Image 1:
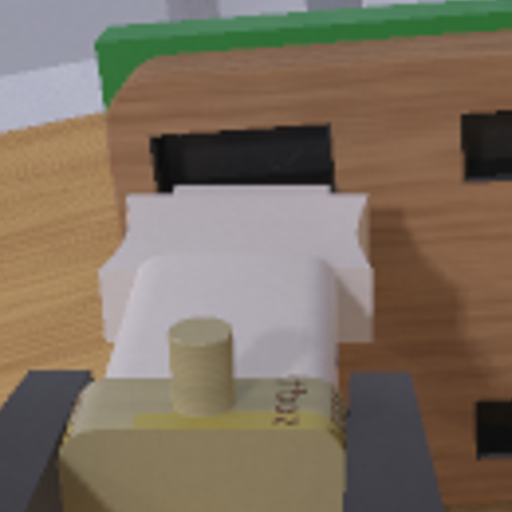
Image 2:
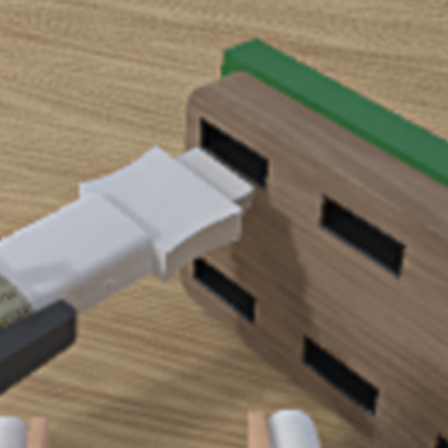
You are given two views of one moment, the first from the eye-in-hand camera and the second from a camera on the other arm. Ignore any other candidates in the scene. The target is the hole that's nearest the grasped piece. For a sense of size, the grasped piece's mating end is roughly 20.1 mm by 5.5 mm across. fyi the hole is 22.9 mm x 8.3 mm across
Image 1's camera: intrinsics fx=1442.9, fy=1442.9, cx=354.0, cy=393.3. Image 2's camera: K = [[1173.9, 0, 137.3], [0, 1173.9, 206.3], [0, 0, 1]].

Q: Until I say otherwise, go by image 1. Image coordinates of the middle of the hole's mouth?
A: (243, 164)
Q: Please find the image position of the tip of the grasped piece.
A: (252, 203)
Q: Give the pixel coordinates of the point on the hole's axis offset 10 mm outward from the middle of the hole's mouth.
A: (235, 186)
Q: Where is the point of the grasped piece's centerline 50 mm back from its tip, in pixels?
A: (225, 381)
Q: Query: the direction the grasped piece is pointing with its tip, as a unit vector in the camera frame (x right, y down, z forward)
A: [-0.01, -0.48, 0.88]
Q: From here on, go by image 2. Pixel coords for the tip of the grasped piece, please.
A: (224, 176)
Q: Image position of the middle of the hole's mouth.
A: (233, 153)
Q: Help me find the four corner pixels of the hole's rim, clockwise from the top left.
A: (202, 119), (267, 160), (264, 189), (200, 147)
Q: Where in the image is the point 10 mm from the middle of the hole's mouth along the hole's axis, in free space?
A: (201, 168)
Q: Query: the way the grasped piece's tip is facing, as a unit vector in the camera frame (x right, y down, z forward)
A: [0.77, -0.41, 0.49]
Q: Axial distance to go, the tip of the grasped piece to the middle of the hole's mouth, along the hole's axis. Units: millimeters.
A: 3.3 mm
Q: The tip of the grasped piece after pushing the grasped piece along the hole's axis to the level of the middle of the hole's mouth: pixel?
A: (235, 171)
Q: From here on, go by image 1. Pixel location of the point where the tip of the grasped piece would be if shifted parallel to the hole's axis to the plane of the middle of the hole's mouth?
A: (255, 196)
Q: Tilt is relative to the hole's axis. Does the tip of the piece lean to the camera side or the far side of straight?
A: It leans to the camera side, by 3°.
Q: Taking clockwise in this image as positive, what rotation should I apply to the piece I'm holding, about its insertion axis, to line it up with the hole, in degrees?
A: -4°
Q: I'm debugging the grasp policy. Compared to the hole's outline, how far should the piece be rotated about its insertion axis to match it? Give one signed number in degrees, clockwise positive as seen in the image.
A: -4°
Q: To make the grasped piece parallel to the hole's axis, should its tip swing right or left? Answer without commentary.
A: right
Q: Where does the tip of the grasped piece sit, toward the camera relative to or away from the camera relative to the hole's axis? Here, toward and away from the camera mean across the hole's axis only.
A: away
